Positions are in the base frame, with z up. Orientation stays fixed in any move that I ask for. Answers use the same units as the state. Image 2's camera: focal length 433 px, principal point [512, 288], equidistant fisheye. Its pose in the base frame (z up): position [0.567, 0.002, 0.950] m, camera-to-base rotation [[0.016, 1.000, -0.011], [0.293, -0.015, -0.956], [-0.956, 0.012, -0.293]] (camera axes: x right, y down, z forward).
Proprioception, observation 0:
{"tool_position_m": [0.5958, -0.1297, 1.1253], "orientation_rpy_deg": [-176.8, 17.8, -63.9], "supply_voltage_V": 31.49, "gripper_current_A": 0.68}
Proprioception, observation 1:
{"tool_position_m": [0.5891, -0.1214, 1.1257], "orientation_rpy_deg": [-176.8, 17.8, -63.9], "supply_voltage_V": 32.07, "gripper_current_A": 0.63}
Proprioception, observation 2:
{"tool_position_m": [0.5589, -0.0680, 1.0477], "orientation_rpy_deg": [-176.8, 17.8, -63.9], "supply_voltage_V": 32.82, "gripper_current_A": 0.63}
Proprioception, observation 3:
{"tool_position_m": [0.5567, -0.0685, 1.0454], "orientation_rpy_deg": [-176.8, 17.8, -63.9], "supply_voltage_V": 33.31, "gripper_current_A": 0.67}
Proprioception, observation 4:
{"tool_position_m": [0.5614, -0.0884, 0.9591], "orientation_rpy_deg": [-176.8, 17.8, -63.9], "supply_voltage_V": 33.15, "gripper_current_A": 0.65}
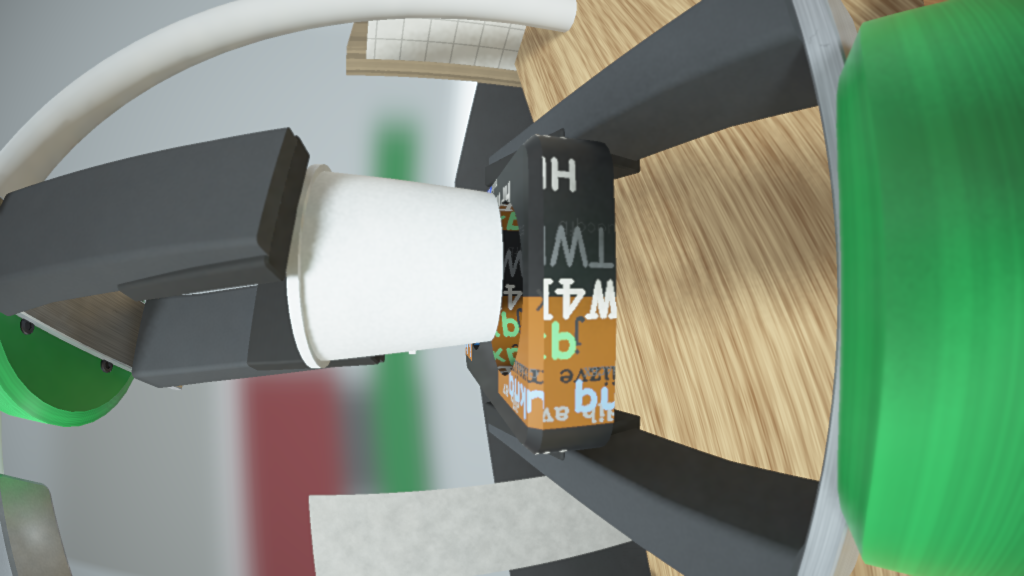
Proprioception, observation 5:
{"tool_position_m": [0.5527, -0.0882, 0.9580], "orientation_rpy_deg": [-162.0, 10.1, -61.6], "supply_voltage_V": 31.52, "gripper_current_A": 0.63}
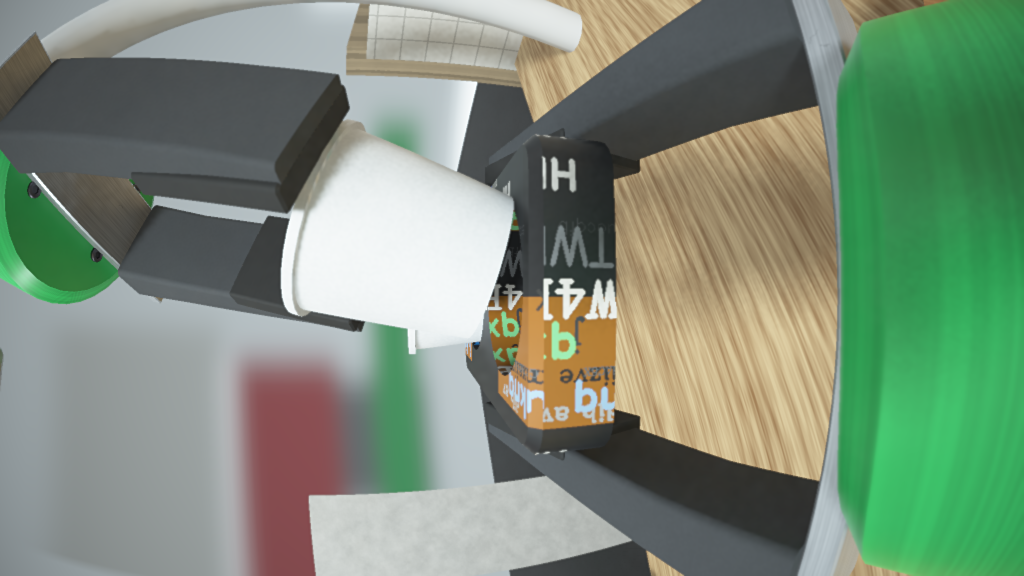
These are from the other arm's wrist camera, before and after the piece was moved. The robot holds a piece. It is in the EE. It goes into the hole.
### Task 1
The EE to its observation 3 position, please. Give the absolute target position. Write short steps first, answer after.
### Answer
Now at [0.5527, -0.0882, 0.9580]
Move by [0.0040, 0.0197, 0.0874]
x: 0.5527 + 0.0040 = 0.5567
y: -0.0882 + 0.0197 = -0.0685
z: 0.9580 + 0.0874 = 1.0454
Final answer: [0.5567, -0.0685, 1.0454]
